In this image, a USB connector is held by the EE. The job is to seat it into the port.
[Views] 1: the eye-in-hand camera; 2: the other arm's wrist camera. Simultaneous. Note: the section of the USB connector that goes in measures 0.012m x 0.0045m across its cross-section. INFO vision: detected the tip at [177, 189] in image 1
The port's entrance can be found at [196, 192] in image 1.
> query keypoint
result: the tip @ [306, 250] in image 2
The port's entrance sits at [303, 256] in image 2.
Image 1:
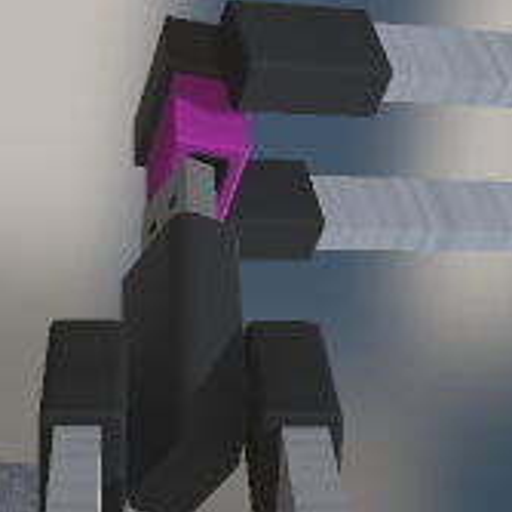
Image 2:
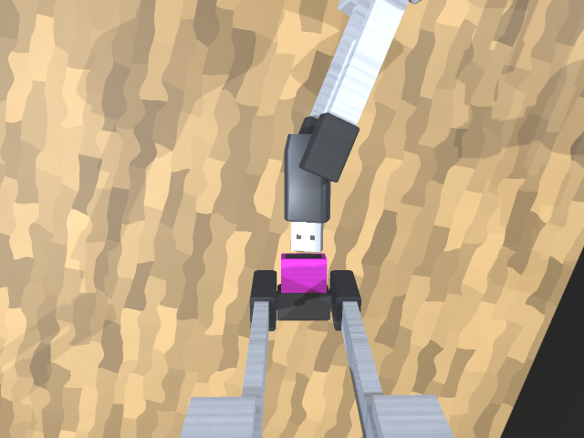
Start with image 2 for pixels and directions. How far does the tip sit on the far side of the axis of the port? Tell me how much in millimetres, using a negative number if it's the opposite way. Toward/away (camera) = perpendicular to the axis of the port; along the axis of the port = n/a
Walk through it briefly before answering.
Image 2: tip at [306, 250], port at [303, 256]
Image 1: tip at [177, 189], port at [196, 192]
Let g be the gap along the axis, d the offset away from image 2's camera, and s the offset to the right in image 2
s ≈ 1.2 mm
In image 2 it looks 2.2 mm out along the axis: 0.97 g + 0.26 d = 2.2
In image 1 it looks -2.5 mm across the axis (right is positive): -0.95 d + 0.31 s = -2.5
Solving: g = 1.5 mm, d = 3.0 mm
Final answer: 3.0

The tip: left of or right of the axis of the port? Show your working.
Tip at [306, 250], port at [303, 256]
Gap along the axis ≈ 1.5 mm
Pushed straight in, it lands at [306, 254]
Its miss has a component of 3.2 px right
Scale that way ≈ 2.57 px/mm
Offset = 3.2 / 2.57 = 1.2 mm
Final answer: right

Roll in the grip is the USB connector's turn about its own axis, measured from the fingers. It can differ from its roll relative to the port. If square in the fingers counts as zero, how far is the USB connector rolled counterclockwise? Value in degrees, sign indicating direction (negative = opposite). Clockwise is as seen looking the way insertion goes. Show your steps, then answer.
Across its tip, its midline runs from [292, 249] to [321, 251]
Square in the fingers, that would run from [291, 251] to [321, 249]
So it's rolled about 27° clockwise
Final answer: -27

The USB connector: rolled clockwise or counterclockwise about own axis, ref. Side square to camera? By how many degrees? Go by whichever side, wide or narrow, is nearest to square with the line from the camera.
clockwise, 12°

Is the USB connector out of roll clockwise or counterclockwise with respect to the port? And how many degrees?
clockwise, 15°
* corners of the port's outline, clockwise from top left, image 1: [189, 155], [227, 161], [203, 227], [166, 221]
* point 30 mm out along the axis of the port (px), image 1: [201, 373]
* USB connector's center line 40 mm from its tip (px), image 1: [182, 446]
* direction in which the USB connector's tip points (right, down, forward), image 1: [-0.03, -0.69, 0.73]
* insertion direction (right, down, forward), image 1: [-0.03, -0.69, 0.73]
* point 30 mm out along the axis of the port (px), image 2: [304, 178]
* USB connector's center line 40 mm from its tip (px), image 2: [308, 146]
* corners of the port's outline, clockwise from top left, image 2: [287, 254], [319, 254], [320, 257], [287, 257]
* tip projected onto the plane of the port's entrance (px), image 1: [177, 181]
